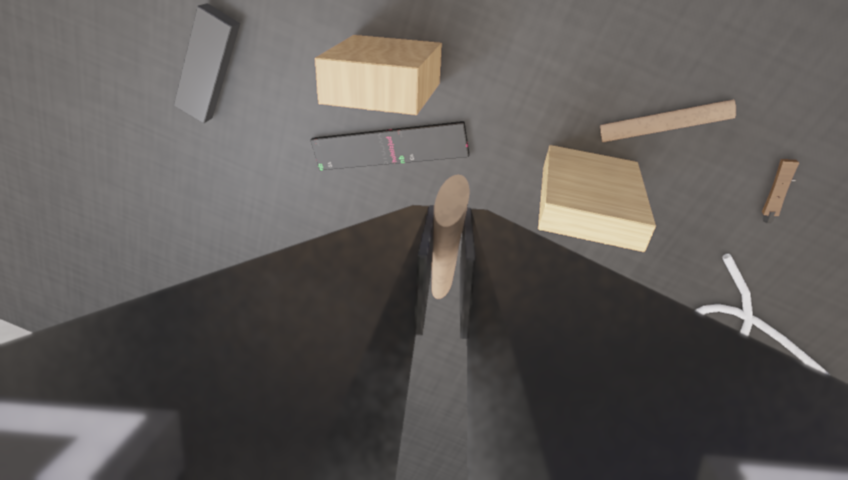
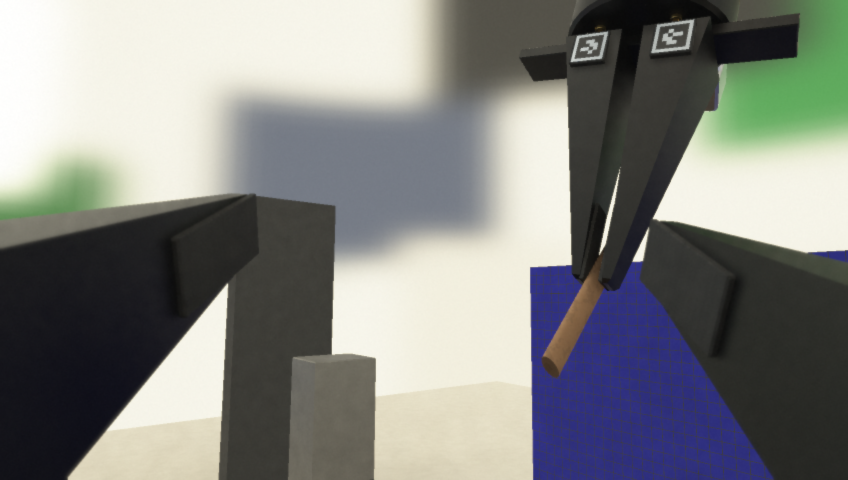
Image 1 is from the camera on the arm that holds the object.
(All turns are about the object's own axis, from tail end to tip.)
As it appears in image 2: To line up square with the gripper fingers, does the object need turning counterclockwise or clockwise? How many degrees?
15 degrees clockwise

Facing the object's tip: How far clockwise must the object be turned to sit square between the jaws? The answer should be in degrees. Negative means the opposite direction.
15

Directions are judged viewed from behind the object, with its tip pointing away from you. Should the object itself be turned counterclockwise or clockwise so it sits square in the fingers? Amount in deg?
15 degrees counterclockwise

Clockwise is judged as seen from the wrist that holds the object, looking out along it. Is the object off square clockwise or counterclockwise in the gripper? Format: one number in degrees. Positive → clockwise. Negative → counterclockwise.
15
